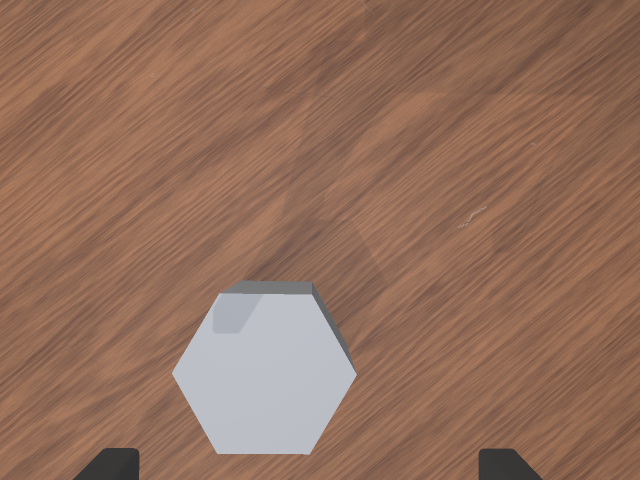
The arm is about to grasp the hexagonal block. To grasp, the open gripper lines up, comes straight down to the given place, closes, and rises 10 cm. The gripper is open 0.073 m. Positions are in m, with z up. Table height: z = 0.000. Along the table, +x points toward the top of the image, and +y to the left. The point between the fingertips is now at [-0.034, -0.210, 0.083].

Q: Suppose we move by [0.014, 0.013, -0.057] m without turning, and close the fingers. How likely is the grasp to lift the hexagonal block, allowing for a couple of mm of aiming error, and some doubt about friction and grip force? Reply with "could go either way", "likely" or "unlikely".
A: could go either way

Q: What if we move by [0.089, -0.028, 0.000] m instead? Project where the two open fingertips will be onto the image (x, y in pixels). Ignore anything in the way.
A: [272, 54] and [607, 60]

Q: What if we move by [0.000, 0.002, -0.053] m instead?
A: [194, 385] and [412, 386]
